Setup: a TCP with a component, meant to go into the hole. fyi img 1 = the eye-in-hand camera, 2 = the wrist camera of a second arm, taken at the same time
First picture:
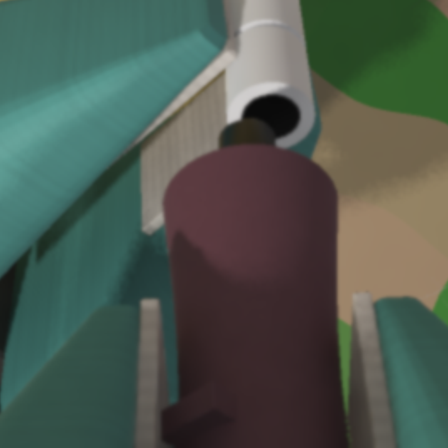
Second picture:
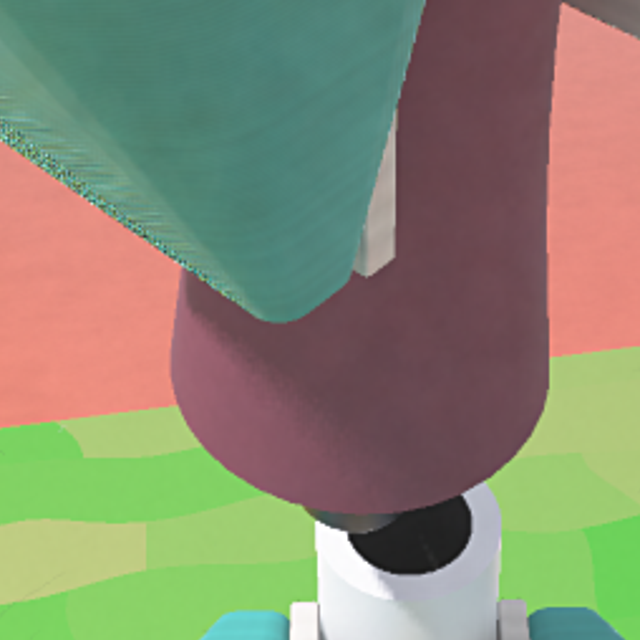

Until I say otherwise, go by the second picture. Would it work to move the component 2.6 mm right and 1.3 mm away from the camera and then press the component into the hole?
No. Tilt the component's tail end 3 deg left and 3 deg away from the camera, pivoting on its tip. Then make that move, and push it straight in.
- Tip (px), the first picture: (246, 138)
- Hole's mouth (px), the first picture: (270, 117)
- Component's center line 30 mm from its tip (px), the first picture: (261, 409)
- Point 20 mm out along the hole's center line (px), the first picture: (283, 261)
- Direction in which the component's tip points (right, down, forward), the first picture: [0.00, -0.60, 0.80]
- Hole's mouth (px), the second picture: (408, 521)
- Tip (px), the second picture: (354, 482)
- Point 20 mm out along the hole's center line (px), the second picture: (409, 216)
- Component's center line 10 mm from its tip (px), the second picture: (361, 339)
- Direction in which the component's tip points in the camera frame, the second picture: [-0.04, 0.78, 0.62]
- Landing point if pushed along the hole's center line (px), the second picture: (355, 543)
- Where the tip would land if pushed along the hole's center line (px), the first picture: (245, 110)

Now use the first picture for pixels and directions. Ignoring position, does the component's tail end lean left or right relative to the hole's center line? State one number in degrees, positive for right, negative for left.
0

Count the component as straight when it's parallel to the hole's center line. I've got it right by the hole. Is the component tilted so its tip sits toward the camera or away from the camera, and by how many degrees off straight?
Tip toward the camera, 4°
